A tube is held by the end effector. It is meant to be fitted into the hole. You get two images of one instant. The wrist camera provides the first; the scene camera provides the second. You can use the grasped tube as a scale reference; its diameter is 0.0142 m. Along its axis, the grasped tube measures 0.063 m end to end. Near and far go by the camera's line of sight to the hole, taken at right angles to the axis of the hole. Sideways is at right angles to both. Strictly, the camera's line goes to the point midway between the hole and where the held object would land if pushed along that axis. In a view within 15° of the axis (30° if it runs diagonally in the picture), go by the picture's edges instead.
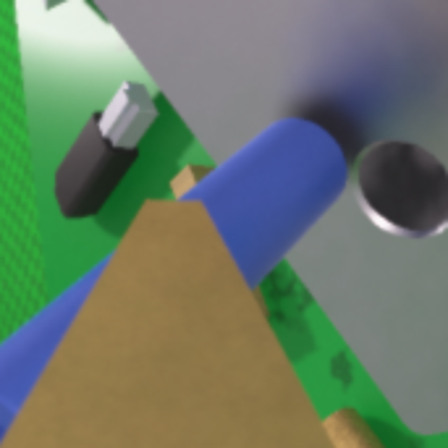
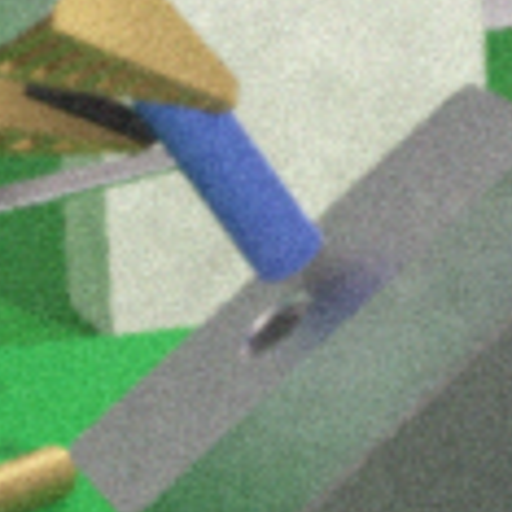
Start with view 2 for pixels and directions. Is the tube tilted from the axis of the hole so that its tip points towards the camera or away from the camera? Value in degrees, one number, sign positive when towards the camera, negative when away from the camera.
-4

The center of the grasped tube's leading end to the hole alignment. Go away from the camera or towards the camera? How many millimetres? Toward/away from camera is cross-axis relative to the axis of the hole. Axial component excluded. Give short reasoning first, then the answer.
View 2: tip at (289, 257), hole at (275, 325)
View 1: tip at (301, 164), hole at (403, 190)
Let g be the gap along the axis, d the offset away from view 2's camera, and s the offset to the right in view 2
s ≈ 10.1 mm
In view 2 it looks 7.6 mm out along the axis: 0.94 g + 0.35 d = 7.6
In view 1 it looks -13.8 mm across the axis (right is positive): -0.5 d - 0.86 s = -13.8
Solving: g = 4.3 mm, d = 10.2 mm
Answer: Towards, 10.2 mm

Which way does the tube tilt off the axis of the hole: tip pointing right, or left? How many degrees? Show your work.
Tip at (289, 257)
30 mm back along its center line: (201, 133)
If it were straight, that would be at (189, 138)
The difference has a component of 12.5 px right
At about 5.5 px/mm, that's 12.5 / 5.5 = 2.3 mm
Its tail end leans asin(2.3 / 30) = 4° that way, so its tip points left
Answer: Left, 4°

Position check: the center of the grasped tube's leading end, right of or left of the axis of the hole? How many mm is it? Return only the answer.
Right, 10.1 mm

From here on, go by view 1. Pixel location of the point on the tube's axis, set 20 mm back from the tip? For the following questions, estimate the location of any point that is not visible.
(230, 230)

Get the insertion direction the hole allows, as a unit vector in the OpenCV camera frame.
[0.53, -0.57, 0.62]

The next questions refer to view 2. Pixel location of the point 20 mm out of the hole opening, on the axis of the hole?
(207, 246)

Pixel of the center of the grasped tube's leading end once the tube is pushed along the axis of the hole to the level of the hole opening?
(304, 274)

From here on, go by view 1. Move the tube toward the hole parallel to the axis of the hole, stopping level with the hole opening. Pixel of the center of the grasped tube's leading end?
(314, 150)
